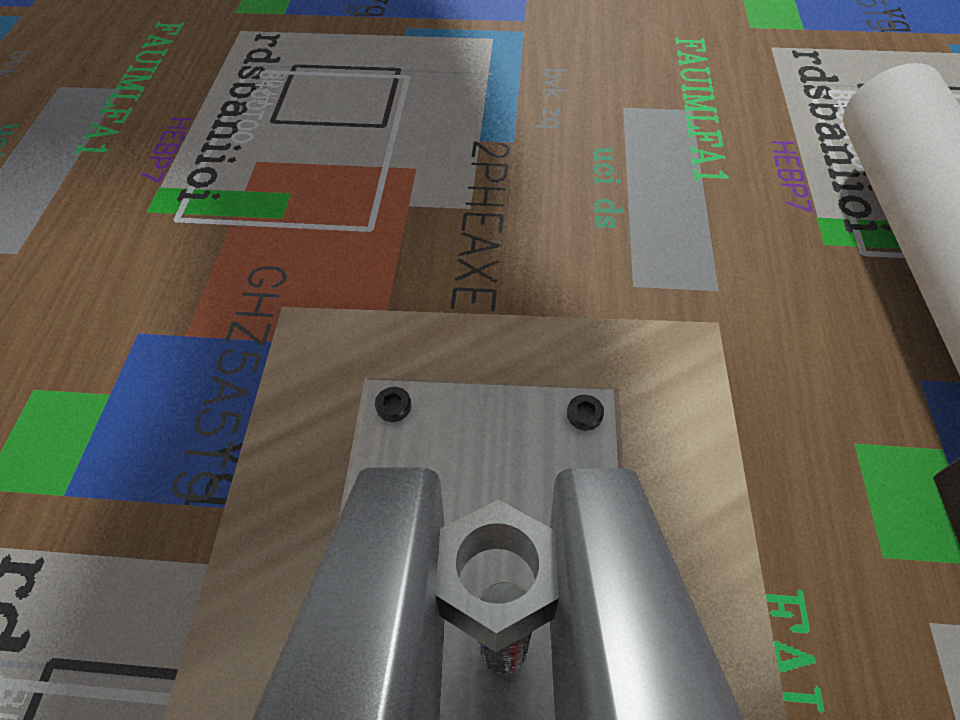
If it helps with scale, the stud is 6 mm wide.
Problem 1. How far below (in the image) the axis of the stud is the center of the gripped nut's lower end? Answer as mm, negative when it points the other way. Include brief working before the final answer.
Leading end at [497, 585], stud at [505, 611]
Gap along the axis ≈ 8.1 mm
Pushed straight on, it lands at [497, 606]
Its miss has a component of 5.1 px toward the top of the picture
Scale that way ≈ 10.83 px/mm
Offset = 5.1 / 10.83 = 0.5 mm
Answer: -0.5

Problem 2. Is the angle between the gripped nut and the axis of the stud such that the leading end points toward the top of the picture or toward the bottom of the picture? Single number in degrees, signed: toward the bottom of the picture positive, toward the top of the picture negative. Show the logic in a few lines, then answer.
Leading end at [497, 585]
10 mm back along its center line: [497, 535]
If it were straight, that would be at [497, 551]
The difference has a component of 16.8 px toward the top of the picture
At about 13.39 px/mm, that's 16.8 / 13.39 = 1.3 mm
Its top leans asin(1.3 / 10) = 7° that way, so its leading end points toward the bottom of the picture
Answer: +7

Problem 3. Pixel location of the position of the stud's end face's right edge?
[535, 611]

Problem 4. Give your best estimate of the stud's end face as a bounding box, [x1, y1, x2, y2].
[475, 581, 535, 643]

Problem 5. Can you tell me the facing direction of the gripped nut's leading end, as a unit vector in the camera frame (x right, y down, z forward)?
[0.01, 0.65, 0.76]
